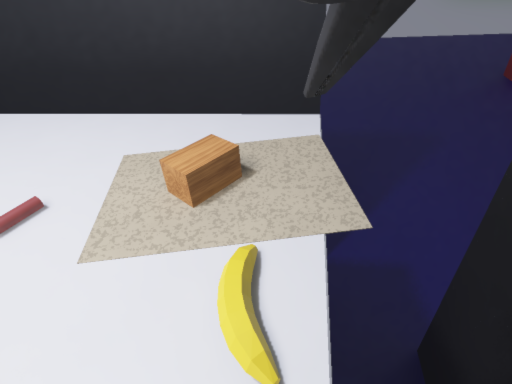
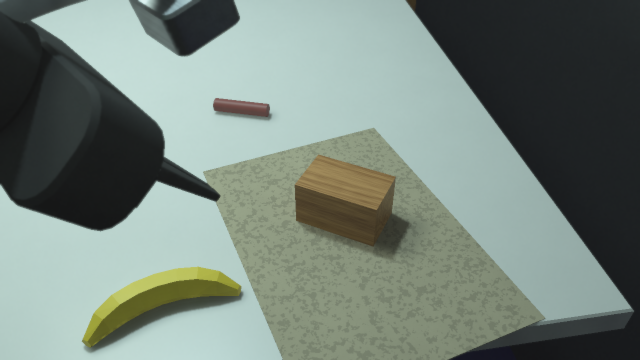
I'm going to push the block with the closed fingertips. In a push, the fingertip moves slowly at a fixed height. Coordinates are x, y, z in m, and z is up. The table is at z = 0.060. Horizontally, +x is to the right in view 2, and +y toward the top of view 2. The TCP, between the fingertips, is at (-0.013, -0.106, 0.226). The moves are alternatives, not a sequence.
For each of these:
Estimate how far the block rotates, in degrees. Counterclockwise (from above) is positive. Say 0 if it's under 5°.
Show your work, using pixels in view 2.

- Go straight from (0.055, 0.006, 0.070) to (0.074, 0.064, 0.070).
Center of mass: (345, 199)
Path: (322, 237) to (339, 197)
Looking along the push, its line passes 0.010 m left of the center of mass.
Pushing on the left turns it clockwise.
Answer: -39

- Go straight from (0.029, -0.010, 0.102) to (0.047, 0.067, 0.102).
Center of mass: (345, 199)
Path: (293, 225) to (314, 171)
Looking along the push, its line passes 0.035 m left of the center of mass.
Pushing on the left turns it clockwise.
Answer: -33

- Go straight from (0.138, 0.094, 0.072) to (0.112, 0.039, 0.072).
Center of mass: (345, 199)
Path: (398, 177) to (378, 212)
Looking along the push, its line passes 0.033 m left of the center of mass.
Pushing on the left turns it clockwise.
Answer: -46

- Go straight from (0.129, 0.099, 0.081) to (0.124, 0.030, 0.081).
Center of mass: (345, 199)
Path: (389, 168) to (392, 212)
Looking along the push, its line passes 0.047 m left of the center of mass.
Pushing on the left turns it clockwise.
Answer: -45
